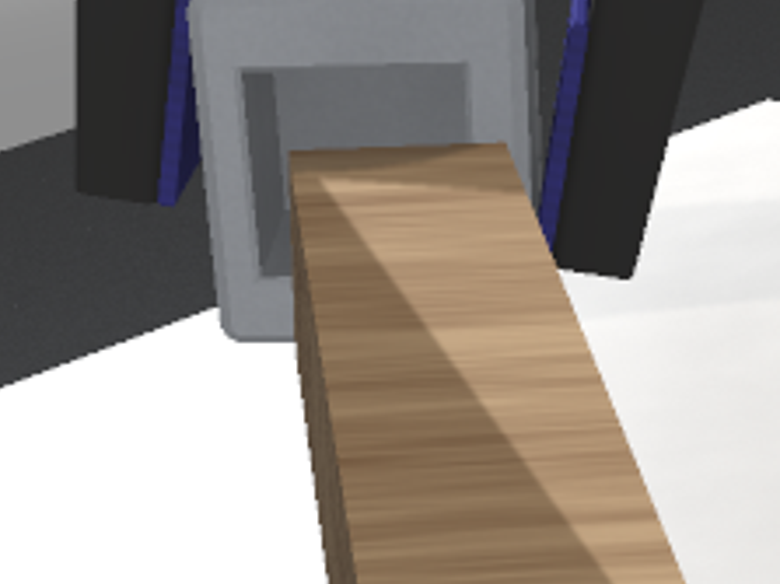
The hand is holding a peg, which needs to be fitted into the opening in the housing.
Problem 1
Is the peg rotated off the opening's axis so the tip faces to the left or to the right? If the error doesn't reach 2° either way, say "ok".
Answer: left
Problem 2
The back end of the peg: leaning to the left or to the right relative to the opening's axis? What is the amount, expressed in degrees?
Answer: right, 10°
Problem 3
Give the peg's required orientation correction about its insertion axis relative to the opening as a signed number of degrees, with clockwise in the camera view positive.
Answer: -3°
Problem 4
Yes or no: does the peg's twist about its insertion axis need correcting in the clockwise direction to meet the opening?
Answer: No
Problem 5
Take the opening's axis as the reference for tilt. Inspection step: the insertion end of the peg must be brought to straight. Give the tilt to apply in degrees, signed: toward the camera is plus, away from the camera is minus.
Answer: 3°
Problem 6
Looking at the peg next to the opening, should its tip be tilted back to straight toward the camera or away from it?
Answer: Its tip should be tilted back toward the camera.
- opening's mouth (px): (359, 176)
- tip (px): (398, 247)
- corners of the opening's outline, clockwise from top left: (240, 73), (463, 68), (473, 275), (260, 279)
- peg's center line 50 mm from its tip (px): (466, 511)
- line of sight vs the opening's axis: 21°
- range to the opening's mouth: 22.6 cm
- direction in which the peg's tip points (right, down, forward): [-0.15, -0.44, 0.89]
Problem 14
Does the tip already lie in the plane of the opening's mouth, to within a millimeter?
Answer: no
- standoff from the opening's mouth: 15 mm
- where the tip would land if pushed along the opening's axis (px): (413, 186)
